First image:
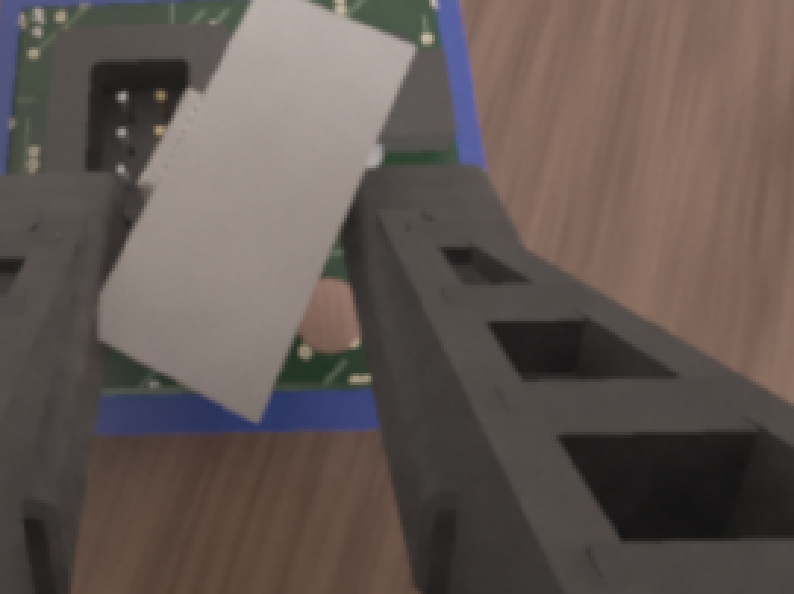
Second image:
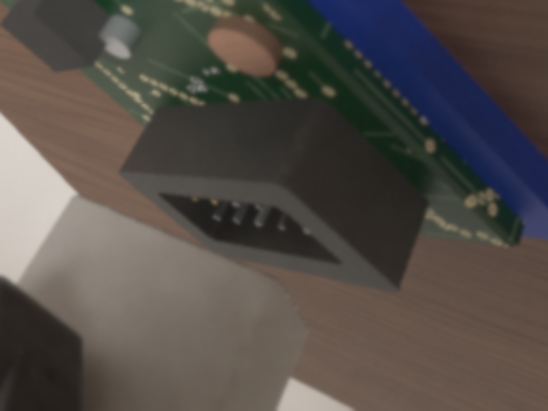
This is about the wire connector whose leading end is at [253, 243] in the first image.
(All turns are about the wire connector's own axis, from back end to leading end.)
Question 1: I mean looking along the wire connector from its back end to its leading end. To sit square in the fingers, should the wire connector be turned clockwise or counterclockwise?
counterclockwise

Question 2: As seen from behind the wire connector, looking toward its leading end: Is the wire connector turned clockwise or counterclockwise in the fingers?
clockwise

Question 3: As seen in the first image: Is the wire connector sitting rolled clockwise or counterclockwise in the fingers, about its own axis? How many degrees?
clockwise, 27.0 degrees

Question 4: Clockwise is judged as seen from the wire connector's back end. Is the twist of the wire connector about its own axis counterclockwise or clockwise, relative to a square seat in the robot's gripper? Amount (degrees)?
clockwise, 27.0 degrees

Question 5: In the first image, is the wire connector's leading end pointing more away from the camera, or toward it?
away
